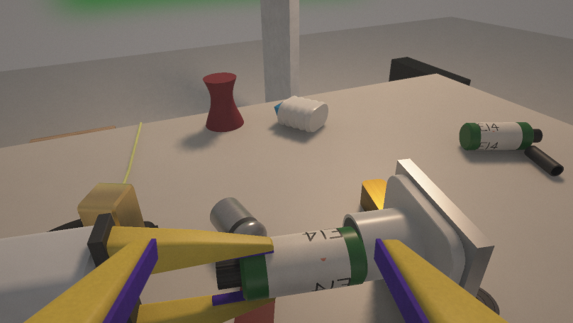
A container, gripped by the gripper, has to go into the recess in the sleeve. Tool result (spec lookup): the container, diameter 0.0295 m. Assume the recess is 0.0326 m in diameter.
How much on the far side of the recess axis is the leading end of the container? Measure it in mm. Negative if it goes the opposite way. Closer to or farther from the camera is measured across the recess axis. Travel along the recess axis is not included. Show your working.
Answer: Leading end at (358, 254), recess at (353, 247)
Gap along the axis ≈ 0.1 mm
Pushed straight in, it lands at (358, 253)
Its miss has a component of 3.5 px closer to the camera
Scale that way ≈ 0.56 px/mm
Offset = 3.5 / 0.56 = 6.2 mm
So: -6.2

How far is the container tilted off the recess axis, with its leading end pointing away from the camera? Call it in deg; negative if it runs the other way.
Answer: 0
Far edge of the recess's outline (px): (345, 248)
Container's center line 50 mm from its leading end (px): (264, 267)
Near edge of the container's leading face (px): (365, 253)
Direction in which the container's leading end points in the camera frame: [0.99, -0.11, 0.10]
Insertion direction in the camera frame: [0.99, -0.11, 0.10]
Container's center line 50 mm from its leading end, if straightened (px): (264, 267)
